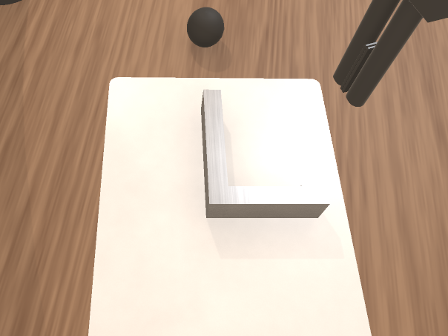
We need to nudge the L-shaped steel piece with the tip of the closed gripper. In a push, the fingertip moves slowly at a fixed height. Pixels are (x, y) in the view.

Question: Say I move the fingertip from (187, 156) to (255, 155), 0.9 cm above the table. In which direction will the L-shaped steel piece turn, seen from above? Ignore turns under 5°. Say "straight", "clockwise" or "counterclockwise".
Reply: clockwise
